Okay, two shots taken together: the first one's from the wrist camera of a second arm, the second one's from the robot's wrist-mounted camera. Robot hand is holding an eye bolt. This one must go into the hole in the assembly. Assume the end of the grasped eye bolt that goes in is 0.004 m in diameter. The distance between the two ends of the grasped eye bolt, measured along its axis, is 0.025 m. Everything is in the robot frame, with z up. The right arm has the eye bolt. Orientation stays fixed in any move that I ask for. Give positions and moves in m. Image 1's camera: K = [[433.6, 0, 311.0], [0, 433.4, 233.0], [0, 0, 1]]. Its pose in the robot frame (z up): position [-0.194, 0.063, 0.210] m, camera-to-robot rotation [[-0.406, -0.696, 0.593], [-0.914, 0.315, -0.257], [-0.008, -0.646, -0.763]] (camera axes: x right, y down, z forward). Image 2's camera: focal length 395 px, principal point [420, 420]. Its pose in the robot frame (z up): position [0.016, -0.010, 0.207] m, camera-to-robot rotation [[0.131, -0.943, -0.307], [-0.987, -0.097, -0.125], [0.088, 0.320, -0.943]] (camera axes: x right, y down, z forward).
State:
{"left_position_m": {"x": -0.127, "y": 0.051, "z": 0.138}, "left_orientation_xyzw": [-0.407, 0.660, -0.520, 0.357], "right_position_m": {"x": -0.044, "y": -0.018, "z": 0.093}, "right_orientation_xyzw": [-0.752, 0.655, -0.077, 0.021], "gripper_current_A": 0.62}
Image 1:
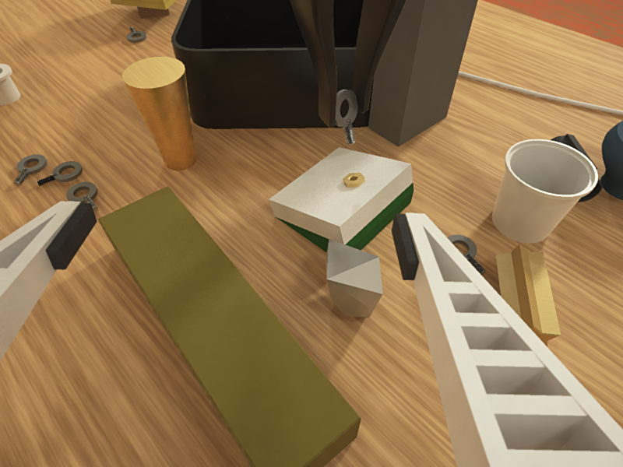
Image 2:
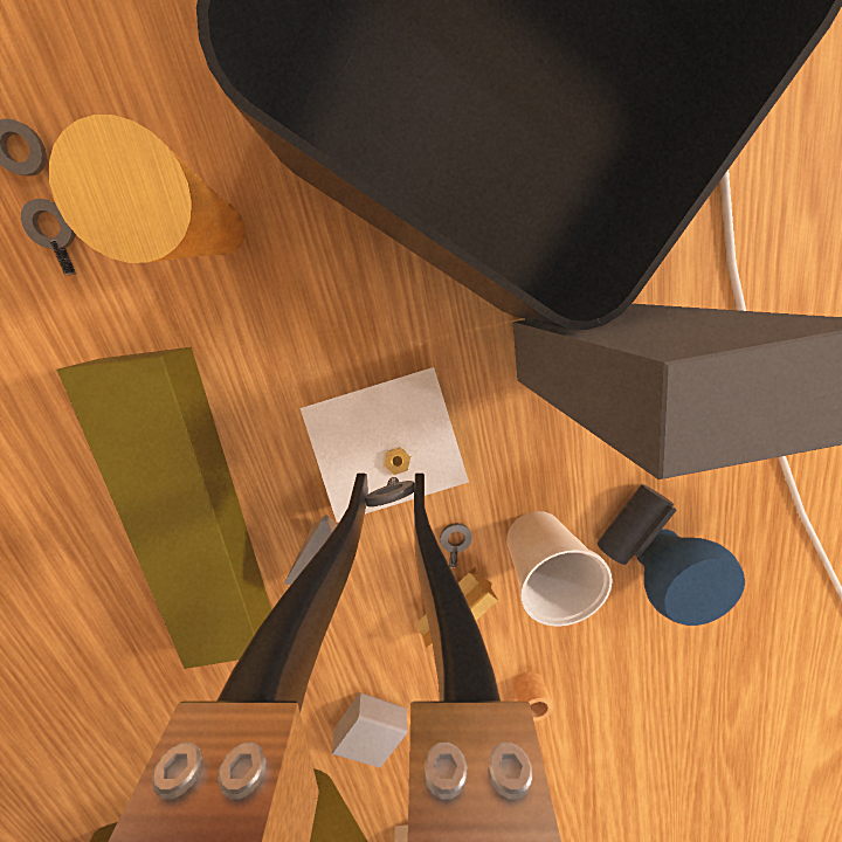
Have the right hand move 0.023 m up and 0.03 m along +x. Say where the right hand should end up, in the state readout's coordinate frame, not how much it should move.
{"x": -0.014, "y": -0.018, "z": 0.116}

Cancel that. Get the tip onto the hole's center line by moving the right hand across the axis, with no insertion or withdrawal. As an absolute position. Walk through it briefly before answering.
Now at {"x": -0.044, "y": -0.018, "z": 0.093}
Move by {"x": 0.004, "y": 0.000, "z": -0.001}
x: -0.044 + 0.004 = -0.040
y: -0.018 + 0.000 = -0.018
z: 0.093 - 0.001 = 0.092
Final answer: {"x": -0.040, "y": -0.018, "z": 0.092}
